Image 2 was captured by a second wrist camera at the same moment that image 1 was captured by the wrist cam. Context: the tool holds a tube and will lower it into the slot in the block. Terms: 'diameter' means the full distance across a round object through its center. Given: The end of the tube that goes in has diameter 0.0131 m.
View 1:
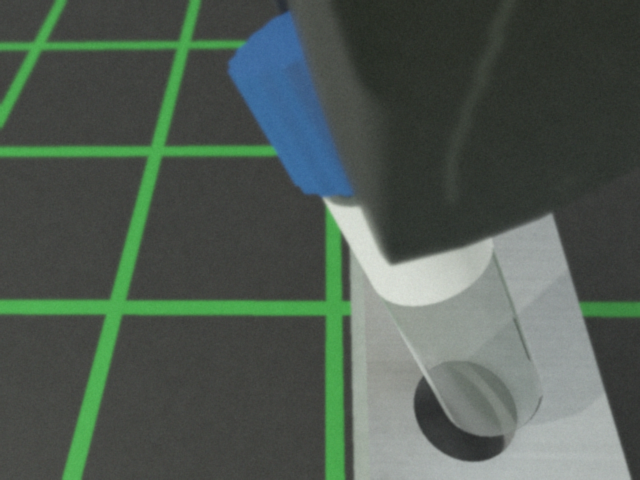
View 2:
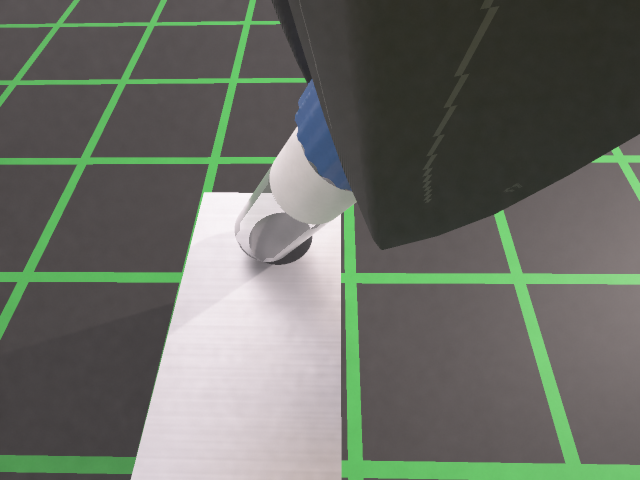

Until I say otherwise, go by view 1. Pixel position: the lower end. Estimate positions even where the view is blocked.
(492, 394)

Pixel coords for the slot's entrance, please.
(464, 408)

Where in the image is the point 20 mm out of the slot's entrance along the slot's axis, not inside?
(504, 346)

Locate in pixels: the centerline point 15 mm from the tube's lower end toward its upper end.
(459, 322)

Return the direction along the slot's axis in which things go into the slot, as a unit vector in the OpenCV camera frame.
[0.02, 0.58, 0.82]

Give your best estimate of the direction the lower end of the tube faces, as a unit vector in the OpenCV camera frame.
[0.44, 0.71, 0.55]

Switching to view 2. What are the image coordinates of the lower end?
(264, 232)

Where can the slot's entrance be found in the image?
(280, 237)

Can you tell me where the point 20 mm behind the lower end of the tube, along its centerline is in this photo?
(297, 198)

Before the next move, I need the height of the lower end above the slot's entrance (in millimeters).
3.1

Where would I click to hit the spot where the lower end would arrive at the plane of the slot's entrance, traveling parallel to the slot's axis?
(266, 241)

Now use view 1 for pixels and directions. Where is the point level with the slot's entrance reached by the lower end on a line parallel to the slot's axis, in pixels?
(486, 401)

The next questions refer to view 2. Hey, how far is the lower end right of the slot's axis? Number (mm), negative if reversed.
-3.2

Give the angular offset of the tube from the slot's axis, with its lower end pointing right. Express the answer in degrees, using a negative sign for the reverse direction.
-20

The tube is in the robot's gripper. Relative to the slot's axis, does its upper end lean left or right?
Right

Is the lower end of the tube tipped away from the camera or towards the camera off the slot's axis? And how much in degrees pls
22° away
